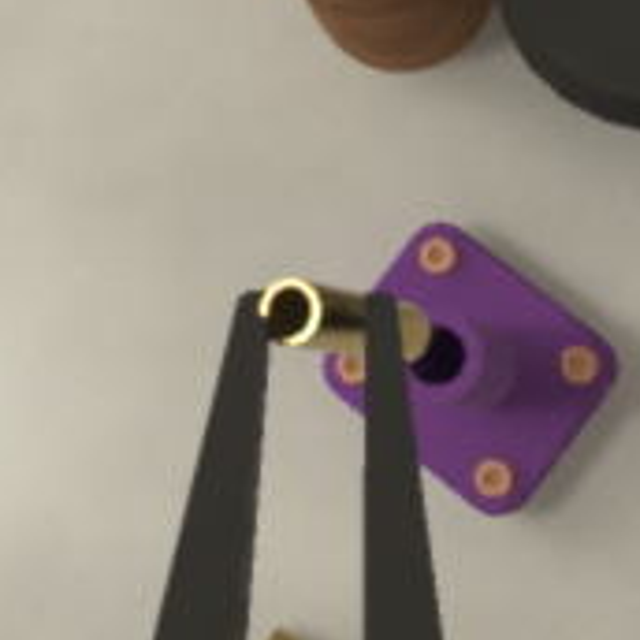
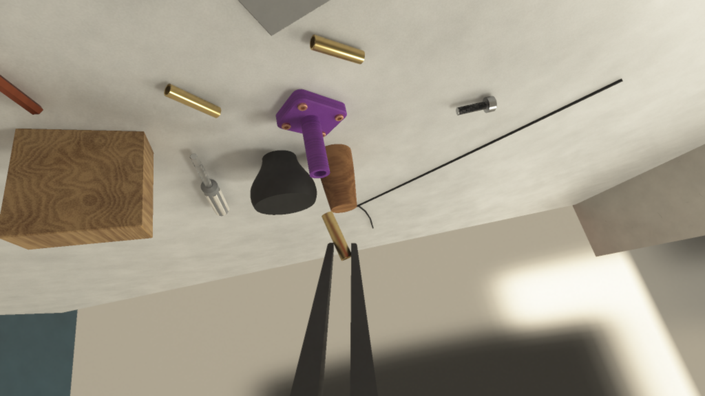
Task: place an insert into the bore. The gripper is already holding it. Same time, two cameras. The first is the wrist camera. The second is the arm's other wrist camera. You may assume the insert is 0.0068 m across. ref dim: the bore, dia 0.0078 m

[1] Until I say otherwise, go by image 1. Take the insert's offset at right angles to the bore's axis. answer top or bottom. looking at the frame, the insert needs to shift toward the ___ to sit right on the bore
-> bottom
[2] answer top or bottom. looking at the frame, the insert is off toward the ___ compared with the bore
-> top
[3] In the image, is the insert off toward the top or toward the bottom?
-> Top
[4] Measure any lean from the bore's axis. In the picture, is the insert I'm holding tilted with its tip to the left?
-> No
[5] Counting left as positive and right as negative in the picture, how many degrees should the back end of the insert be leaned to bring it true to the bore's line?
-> -13°
